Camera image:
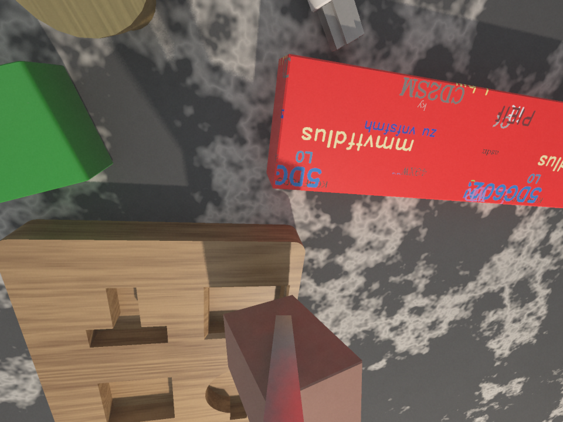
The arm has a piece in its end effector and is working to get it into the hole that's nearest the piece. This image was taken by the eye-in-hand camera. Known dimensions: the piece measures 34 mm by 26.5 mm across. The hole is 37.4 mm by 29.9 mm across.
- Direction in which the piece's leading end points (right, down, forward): [-0.43, -0.17, 0.88]
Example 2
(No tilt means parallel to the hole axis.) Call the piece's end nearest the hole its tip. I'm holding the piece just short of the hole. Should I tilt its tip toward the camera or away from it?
Toward the camera.
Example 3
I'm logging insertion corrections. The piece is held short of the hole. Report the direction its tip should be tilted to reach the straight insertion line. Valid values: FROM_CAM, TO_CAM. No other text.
TO_CAM
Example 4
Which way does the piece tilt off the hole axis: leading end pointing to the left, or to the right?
Left
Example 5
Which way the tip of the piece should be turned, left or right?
It should be turned to the right.
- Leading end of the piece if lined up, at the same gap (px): (247, 330)
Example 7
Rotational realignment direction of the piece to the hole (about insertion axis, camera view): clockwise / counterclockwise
clockwise
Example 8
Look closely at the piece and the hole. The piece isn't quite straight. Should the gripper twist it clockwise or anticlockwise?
clockwise
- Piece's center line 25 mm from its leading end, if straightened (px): (267, 379)
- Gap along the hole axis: 11.4 mm
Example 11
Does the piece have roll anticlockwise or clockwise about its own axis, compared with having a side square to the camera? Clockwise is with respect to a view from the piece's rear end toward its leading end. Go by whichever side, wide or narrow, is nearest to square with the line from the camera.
Clockwise
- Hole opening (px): (246, 312)
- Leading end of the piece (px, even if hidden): (261, 328)
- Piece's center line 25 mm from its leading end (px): (284, 363)
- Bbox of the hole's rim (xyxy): [207, 288, 285, 336]
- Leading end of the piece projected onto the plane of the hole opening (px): (258, 311)
